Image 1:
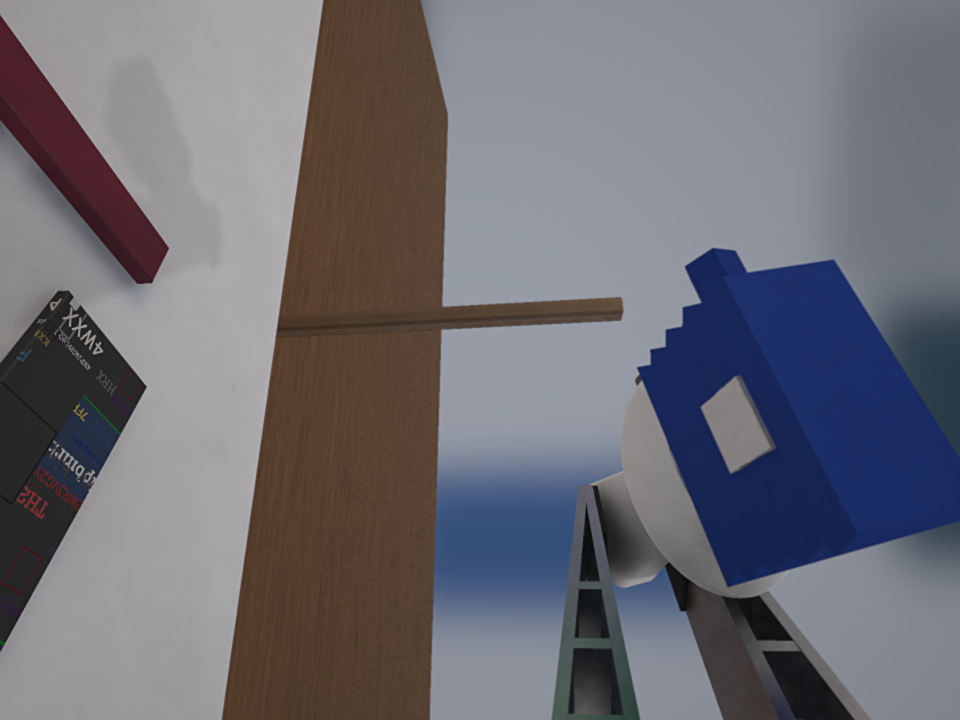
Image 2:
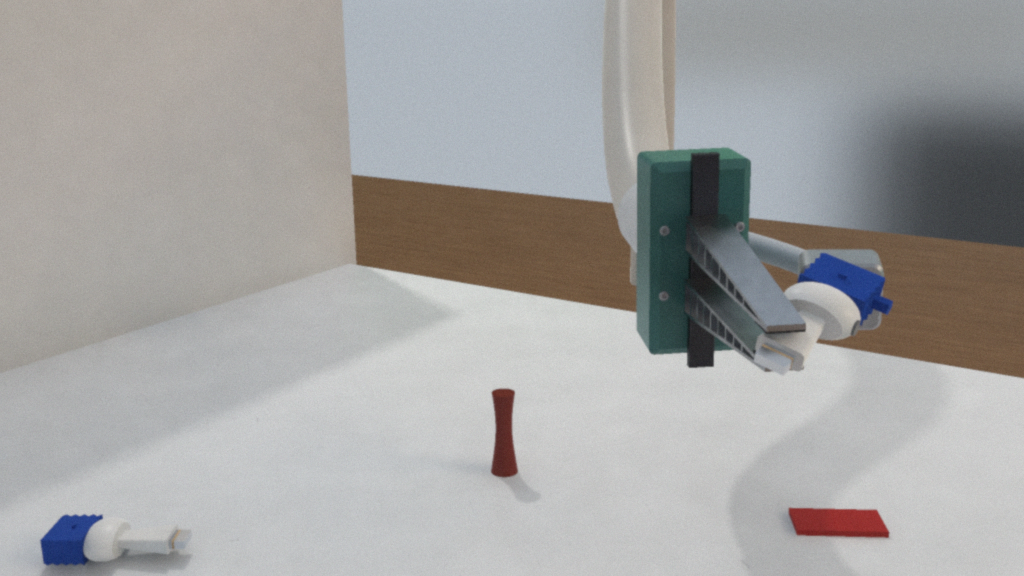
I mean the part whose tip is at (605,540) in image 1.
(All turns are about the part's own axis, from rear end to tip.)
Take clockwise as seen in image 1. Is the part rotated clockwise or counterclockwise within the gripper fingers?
Counterclockwise
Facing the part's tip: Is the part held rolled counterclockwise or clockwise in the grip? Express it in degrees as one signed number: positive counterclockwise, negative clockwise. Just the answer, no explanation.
-15.5
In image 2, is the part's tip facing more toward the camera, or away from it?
Toward
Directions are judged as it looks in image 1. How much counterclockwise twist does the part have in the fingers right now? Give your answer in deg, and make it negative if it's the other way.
+15.5
